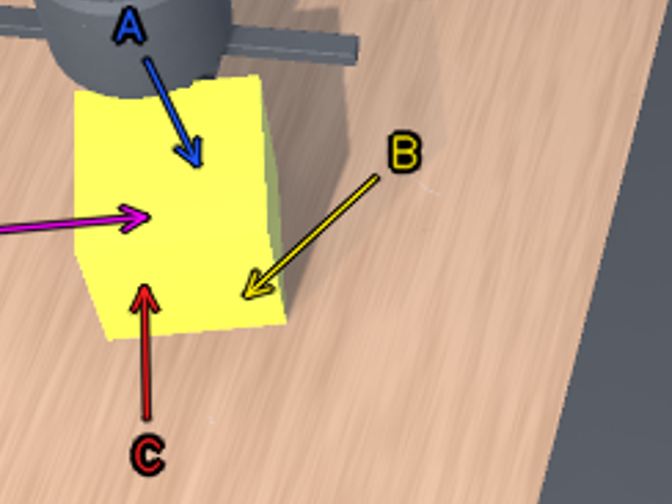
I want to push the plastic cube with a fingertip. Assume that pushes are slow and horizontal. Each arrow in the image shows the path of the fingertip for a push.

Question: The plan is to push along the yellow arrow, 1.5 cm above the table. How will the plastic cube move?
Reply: It slides, and turns clockwise by about 25° (seen from above).
